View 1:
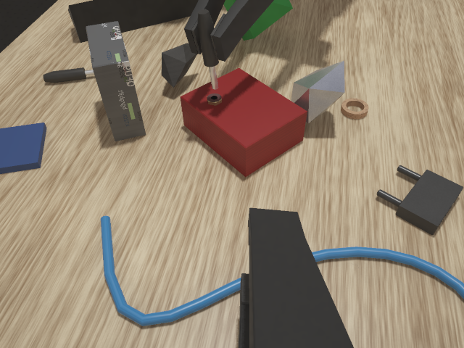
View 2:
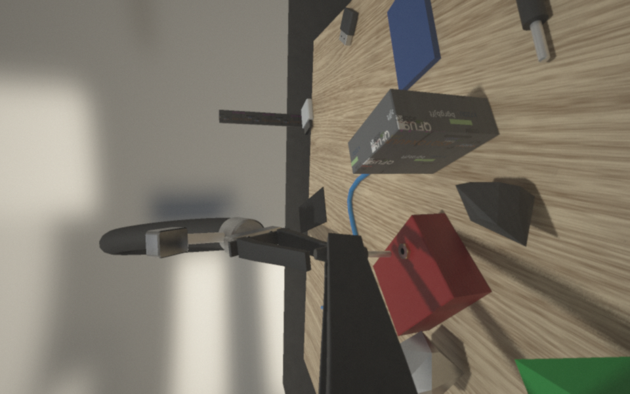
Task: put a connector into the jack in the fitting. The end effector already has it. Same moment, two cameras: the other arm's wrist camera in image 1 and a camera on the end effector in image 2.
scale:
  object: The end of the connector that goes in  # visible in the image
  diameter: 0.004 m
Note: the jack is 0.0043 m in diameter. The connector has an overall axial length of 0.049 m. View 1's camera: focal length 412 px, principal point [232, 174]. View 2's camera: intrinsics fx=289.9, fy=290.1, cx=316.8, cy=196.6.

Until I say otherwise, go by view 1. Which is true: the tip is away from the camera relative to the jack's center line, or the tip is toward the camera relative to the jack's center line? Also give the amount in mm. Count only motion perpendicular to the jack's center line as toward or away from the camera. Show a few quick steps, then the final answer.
View 1: tip at [215, 88], jack at [214, 97]
View 2: tip at [390, 253], jack at [402, 251]
Let g be the gap along the axis, d the offset away from view 1's camera, and s the offset to the right in view 1
s ≈ 1.1 mm
In view 1 it looks 5.7 mm out along the axis: 0.8 g + 0.59 d = 5.7
In view 2 it looks 7.5 mm out along the axis: 0.84 g - 0.54 d + 0.09 s = 7.5
Solving: g = 8.0 mm, d = -1.2 mm
Final answer: Toward, 1.2 mm
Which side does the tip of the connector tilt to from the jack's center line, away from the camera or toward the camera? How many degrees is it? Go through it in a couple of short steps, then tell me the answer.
If it were straight, the connector would be seen about 55° from end-on
It's seen about 57° from end-on
Its rear end leans 57 - 55 = 2° away from the camera, so its tip points toward the camera
Final answer: Toward, 2 degrees
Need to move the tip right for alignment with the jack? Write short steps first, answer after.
Tip at [215, 88], jack at [214, 97]
Gap along the axis ≈ 8.0 mm
Pushed straight in, it lands at [216, 98]
Its miss has a component of 1.7 px right
Scale that way ≈ 1.54 px/mm
Offset = 1.7 / 1.54 = 1.1 mm
Final answer: No
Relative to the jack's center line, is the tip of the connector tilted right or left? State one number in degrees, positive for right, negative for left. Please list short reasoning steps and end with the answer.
Tip at [215, 88]
30 mm back along its center line: [208, 44]
If it were straight, that would be at [212, 45]
The difference has a component of 4.3 px left
At about 1.72 px/mm, that's 4.3 / 1.72 = 2.5 mm
Its rear end leans asin(2.5 / 30) = 5° that way, so its tip points right
Final answer: 5
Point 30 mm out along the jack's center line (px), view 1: [211, 56]
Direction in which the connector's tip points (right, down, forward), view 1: [0.11, 0.70, 0.70]
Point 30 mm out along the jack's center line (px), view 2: [358, 255]
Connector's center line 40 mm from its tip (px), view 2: [330, 254]
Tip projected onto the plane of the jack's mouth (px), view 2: [401, 252]
